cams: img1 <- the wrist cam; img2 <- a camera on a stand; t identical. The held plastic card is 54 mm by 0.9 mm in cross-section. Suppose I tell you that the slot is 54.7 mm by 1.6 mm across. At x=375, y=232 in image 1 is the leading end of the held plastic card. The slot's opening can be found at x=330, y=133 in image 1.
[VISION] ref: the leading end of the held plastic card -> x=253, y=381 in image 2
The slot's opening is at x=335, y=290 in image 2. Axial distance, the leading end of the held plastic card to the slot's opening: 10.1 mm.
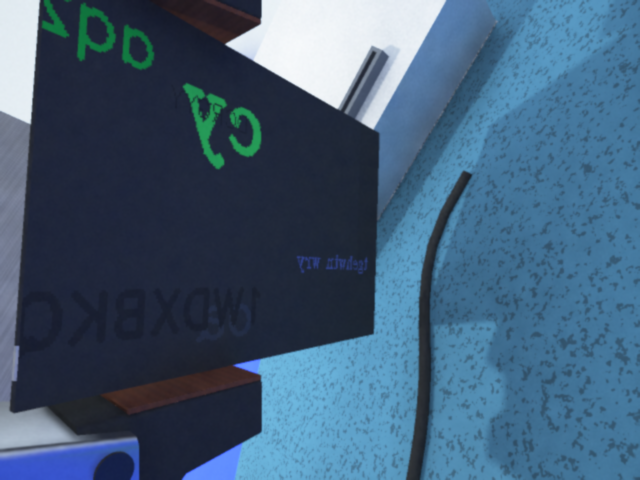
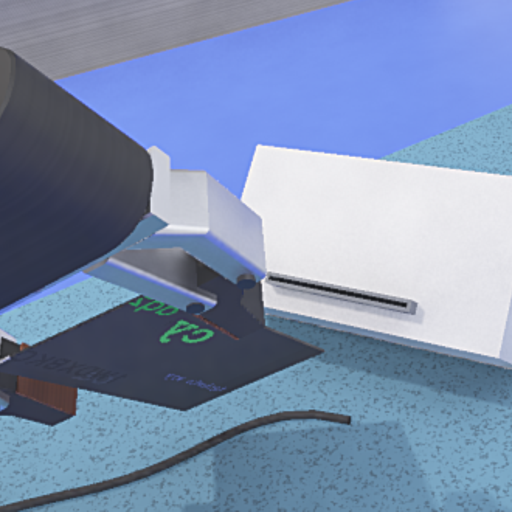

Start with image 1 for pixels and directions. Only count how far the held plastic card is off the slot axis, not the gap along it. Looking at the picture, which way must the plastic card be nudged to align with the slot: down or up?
Up

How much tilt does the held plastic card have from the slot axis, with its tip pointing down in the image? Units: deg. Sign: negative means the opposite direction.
1

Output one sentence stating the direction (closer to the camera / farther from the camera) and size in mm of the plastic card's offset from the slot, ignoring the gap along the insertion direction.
The plastic card is 30.7 mm closer to the camera.

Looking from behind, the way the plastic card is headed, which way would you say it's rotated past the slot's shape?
Counterclockwise.

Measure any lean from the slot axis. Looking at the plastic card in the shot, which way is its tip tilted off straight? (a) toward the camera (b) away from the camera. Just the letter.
a

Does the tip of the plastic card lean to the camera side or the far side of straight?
It leans to the camera side, by 2°.
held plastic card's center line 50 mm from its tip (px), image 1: x=246, y=209
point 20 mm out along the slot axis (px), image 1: x=293, y=116
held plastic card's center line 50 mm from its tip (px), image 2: x=160, y=353
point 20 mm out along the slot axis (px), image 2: x=306, y=278
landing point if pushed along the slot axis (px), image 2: x=269, y=384
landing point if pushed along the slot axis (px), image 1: x=390, y=234

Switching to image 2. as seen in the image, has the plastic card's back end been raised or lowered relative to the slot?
it's been raised.
